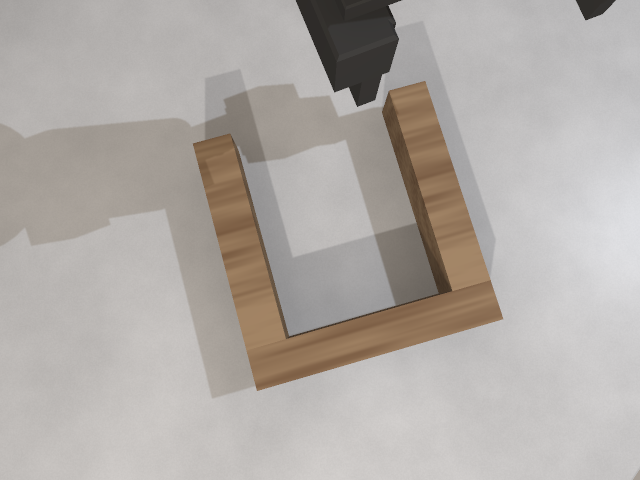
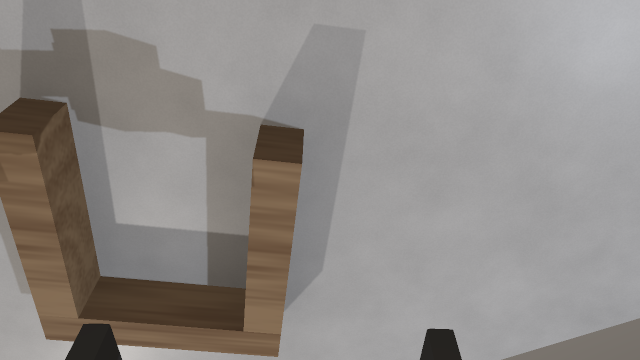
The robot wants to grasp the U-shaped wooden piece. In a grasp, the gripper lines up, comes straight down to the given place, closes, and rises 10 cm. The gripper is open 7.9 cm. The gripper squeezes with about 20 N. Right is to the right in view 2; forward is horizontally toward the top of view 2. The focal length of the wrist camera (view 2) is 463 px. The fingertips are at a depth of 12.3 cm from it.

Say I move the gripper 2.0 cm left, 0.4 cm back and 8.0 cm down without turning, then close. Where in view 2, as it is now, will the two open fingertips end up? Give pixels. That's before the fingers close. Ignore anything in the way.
(142, 188) and (334, 192)

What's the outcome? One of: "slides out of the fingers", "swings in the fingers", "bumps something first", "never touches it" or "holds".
holds

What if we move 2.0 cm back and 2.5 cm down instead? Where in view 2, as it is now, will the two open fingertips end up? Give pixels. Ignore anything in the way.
(162, 322) and (399, 326)

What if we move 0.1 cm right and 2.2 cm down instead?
(150, 286) and (409, 290)
